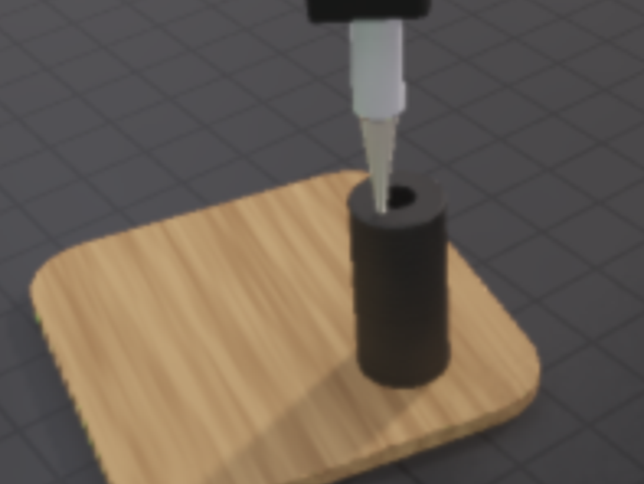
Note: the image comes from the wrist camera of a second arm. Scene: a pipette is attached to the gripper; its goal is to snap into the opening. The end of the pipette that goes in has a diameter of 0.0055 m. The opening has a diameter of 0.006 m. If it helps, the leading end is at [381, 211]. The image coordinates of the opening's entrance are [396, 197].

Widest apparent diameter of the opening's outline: 40 px
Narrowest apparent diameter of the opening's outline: 23 px
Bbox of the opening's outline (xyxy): [376, 185, 416, 208]
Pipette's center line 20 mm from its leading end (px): [377, 90]
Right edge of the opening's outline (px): [416, 196]
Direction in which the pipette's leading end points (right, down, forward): [0.03, 0.92, 0.39]
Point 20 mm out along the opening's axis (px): [391, 82]
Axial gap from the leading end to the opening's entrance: 0 mm
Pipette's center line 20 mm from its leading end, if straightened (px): [375, 95]
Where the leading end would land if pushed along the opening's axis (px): [381, 212]
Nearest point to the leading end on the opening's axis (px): [396, 195]
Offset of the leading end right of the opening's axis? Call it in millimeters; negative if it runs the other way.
-2
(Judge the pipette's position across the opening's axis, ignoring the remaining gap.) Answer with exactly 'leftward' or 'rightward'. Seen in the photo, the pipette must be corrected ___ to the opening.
rightward
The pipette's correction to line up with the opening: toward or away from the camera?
Away
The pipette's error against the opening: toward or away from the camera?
Toward
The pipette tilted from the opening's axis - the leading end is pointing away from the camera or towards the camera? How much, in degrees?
5 degrees towards
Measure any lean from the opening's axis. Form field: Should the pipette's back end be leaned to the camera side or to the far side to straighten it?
The back end should be leaned 5° to the camera side.
